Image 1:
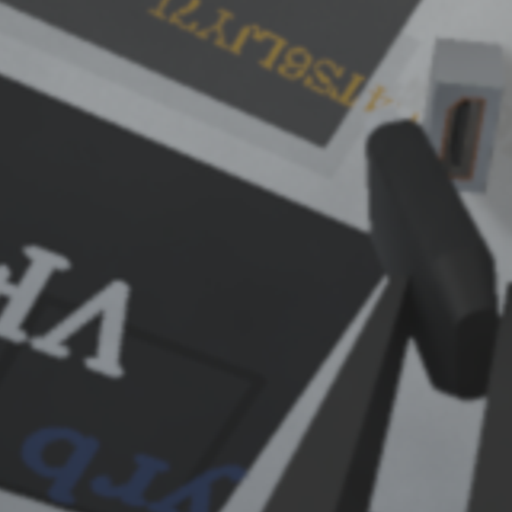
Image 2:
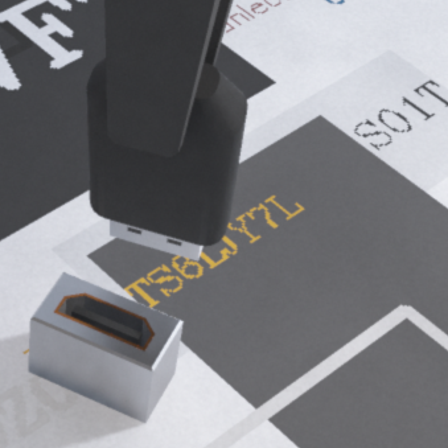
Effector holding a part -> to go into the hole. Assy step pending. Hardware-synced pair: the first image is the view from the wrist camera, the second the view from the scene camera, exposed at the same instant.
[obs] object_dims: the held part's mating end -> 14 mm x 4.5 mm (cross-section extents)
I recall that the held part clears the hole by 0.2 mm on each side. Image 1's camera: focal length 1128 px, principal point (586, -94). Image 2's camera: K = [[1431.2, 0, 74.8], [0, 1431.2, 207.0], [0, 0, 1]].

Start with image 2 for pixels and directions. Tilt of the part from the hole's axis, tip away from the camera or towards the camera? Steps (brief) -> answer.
Tip at (157, 236)
20 mm back along its center line: (162, 172)
If it were straight, that would be at (170, 140)
The difference has a component of 28.2 px towards the camera
At about 4.91 px/mm, that's 28.2 / 4.91 = 5.7 mm
Its tail end leans asin(5.7 / 20) = 17° that way, so its tip points away from the camera
=> away
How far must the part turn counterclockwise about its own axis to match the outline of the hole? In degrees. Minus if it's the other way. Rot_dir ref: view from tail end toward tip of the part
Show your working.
Across its tip, its midline runs from (114, 223) to (202, 249)
Matched to the hole, that would run from (116, 217) to (199, 254)
So it's rolled about 9° counterclockwise
=> -9
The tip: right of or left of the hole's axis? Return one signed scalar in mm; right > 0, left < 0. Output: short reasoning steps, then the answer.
Tip at (157, 236), hole at (107, 318)
Gap along the axis ≈ 7.7 mm
Pushed straight in, it lands at (153, 269)
Its miss has a component of 40.5 px right
Scale that way ≈ 6.53 px/mm
Offset = 40.5 / 6.53 = 6.2 mm
=> 6.2
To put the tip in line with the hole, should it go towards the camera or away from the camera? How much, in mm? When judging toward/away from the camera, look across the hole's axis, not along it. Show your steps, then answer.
Image 2: tip at (157, 236), hole at (107, 318)
Image 1: tip at (380, 149), hole at (460, 138)
Let g be the gap along the axis, d the offset away from image 2's camera, and s the offset to the right in image 2
s ≈ 6.2 mm
In image 2 it looks 13.2 mm out along the axis: 0.64 g + 0.77 d - 0.02 s = 13.2
In image 1 it looks -11.9 mm across the axis (right is positive): -0.98 d - 0.19 s = -11.9
Solving: g = 7.7 mm, d = 10.9 mm
=> towards, 10.9 mm
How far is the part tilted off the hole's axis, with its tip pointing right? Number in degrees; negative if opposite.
2
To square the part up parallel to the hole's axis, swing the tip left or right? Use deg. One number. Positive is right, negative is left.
-2
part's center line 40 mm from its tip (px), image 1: (462, 323)
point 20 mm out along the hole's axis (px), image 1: (463, 218)
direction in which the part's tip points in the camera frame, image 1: [-0.40, -0.33, 0.85]
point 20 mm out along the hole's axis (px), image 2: (116, 227)
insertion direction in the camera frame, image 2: [-0.05, 0.69, 0.72]
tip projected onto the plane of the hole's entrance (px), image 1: (383, 120)
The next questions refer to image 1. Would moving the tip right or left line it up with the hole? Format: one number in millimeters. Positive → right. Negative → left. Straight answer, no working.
12.1
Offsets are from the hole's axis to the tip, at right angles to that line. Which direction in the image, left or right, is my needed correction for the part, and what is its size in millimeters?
Right, 12.1 mm
